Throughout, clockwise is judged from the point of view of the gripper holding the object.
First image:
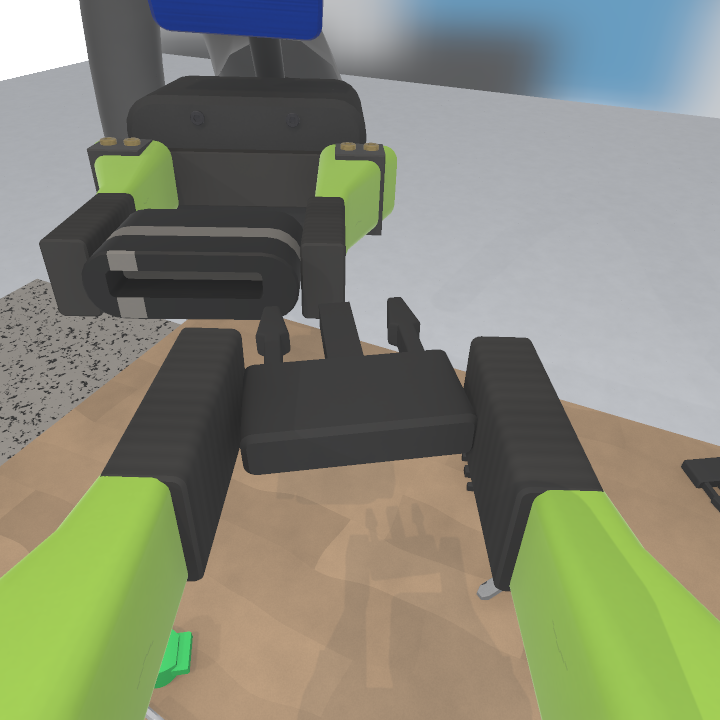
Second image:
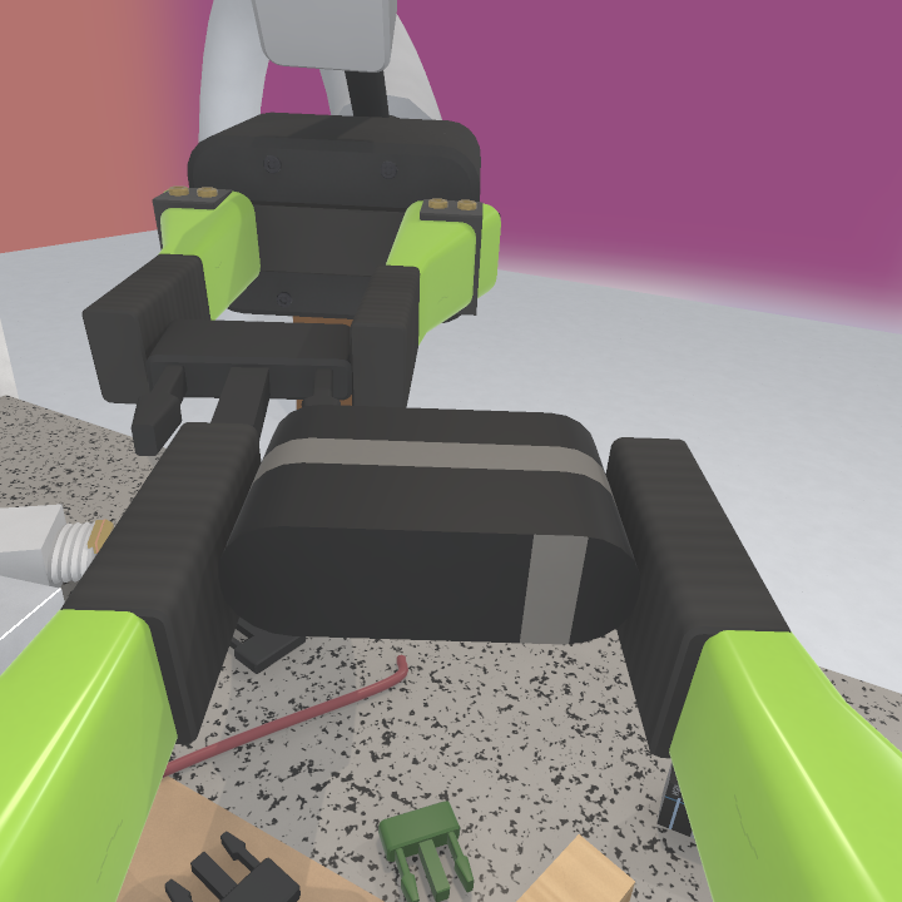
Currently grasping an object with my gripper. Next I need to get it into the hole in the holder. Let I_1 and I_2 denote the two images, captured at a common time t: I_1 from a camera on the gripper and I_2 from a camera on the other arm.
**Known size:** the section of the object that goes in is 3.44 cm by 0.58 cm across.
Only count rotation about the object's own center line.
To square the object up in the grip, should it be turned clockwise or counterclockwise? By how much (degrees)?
Clockwise, 2°
